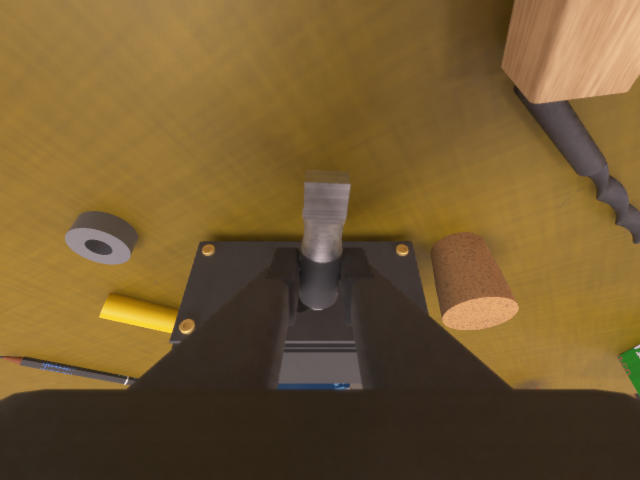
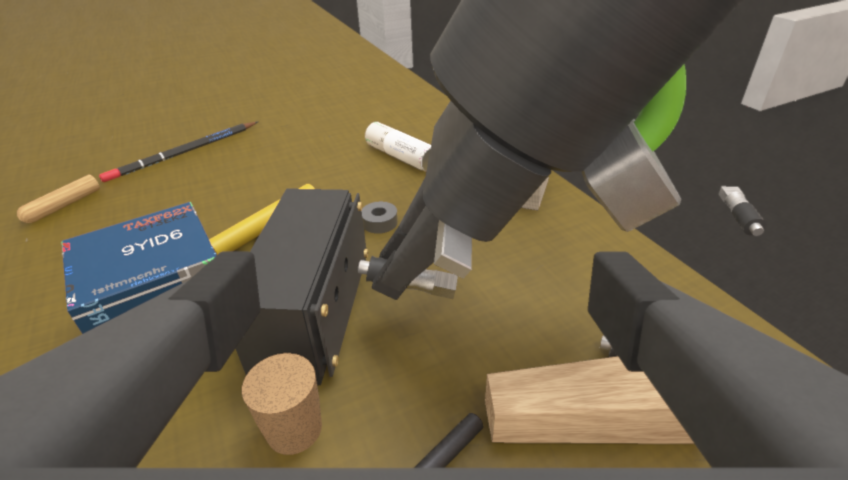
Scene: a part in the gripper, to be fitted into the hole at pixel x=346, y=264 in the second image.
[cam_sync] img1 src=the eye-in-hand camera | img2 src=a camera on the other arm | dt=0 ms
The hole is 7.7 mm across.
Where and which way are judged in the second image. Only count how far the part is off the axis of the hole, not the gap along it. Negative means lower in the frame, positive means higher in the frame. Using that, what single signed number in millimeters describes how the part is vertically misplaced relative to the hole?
-1 mm

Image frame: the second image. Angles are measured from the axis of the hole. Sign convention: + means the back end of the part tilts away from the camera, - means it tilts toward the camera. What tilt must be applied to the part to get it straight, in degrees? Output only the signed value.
-5

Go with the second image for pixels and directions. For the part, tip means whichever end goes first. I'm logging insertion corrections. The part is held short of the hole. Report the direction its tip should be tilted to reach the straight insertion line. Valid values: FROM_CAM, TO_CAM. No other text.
FROM_CAM

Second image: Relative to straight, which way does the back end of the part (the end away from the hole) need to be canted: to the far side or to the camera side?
Camera side

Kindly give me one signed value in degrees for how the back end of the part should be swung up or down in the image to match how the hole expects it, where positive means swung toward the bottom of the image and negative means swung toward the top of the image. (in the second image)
-10°

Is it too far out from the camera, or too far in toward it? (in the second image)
Too far in toward the camera, 8 mm.

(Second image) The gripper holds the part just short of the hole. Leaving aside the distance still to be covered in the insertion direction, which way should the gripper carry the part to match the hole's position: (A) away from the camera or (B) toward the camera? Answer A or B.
A
